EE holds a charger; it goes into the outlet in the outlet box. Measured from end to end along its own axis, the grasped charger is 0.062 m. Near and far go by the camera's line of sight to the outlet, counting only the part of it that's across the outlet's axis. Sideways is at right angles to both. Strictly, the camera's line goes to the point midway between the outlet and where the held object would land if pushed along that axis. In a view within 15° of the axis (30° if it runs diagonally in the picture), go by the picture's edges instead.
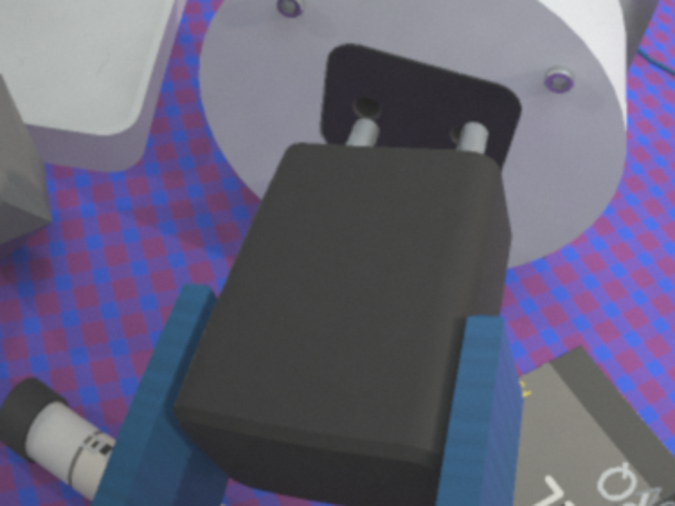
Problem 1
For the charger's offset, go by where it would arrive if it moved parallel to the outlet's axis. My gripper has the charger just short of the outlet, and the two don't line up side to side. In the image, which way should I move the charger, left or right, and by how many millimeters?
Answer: Left, 1.1 mm
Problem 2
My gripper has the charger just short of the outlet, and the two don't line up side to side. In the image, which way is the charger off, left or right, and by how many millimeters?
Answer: Right, 1.1 mm
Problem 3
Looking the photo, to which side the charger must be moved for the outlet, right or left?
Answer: Left
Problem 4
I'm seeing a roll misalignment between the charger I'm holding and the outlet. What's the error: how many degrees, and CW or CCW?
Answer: 19° CCW
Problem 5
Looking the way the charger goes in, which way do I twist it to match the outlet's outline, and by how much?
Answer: Clockwise, 19°
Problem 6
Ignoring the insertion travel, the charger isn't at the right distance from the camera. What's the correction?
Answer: Move it farther from the camera.
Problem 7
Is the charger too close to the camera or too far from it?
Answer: Too close
